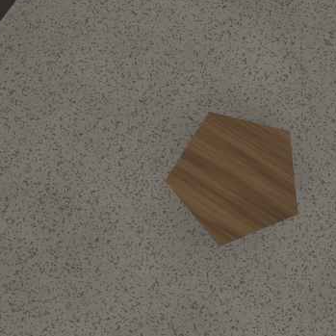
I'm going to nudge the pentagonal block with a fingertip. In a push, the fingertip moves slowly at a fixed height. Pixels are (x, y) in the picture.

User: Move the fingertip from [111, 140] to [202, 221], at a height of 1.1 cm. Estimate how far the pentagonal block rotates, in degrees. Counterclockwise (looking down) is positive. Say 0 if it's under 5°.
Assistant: 43
